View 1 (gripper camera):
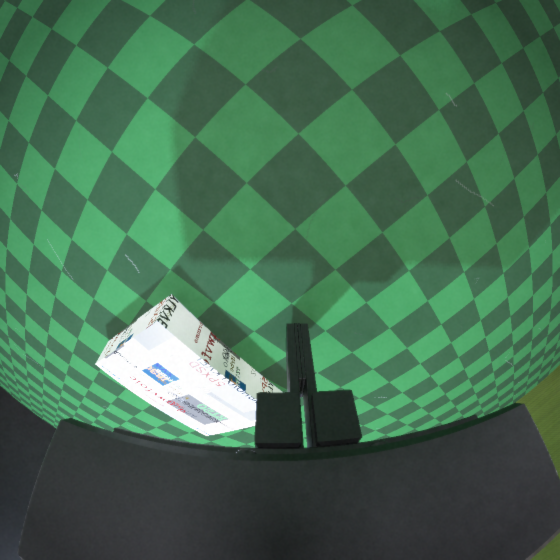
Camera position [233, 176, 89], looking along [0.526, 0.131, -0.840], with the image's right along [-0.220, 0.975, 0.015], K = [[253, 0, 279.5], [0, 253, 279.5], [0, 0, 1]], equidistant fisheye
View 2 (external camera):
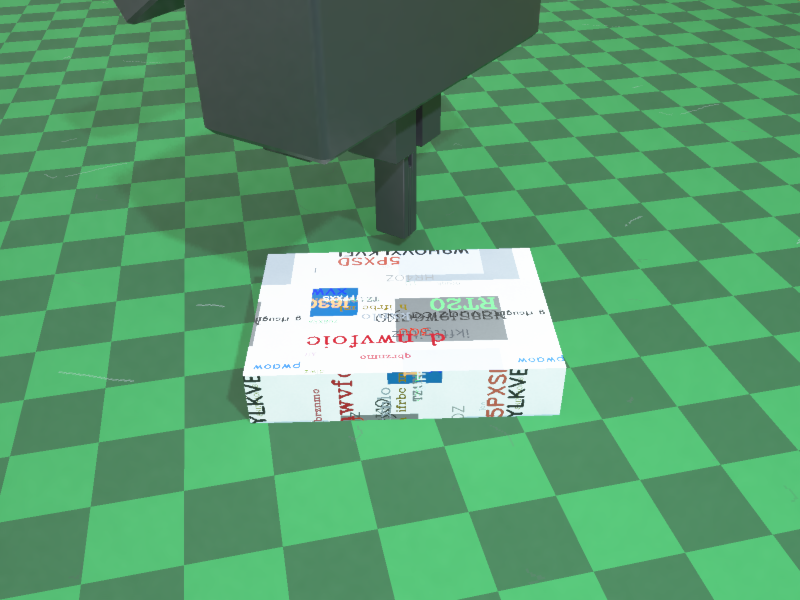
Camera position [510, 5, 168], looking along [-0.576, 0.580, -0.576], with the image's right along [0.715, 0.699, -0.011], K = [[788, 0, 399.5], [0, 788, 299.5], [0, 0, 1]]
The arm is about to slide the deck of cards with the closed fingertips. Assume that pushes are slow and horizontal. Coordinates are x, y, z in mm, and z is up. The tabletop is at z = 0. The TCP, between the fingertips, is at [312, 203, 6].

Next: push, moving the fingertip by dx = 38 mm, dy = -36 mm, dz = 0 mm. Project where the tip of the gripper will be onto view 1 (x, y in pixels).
[214, 370]

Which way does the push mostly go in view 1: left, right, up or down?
left

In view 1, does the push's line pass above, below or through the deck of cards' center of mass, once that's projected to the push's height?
Through it

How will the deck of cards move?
It slides along with almost no turn.

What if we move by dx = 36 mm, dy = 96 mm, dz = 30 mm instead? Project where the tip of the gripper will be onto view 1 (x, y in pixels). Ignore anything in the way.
[429, 420]

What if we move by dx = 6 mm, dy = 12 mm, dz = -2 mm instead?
[316, 342]

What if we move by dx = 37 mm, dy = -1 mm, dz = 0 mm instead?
[276, 378]
